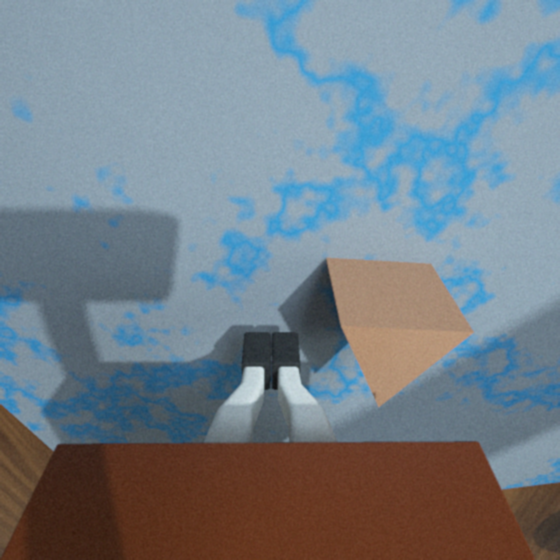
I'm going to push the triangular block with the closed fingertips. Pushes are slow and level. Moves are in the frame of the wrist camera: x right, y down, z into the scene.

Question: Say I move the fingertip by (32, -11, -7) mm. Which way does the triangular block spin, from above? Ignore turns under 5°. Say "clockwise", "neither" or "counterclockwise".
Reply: neither
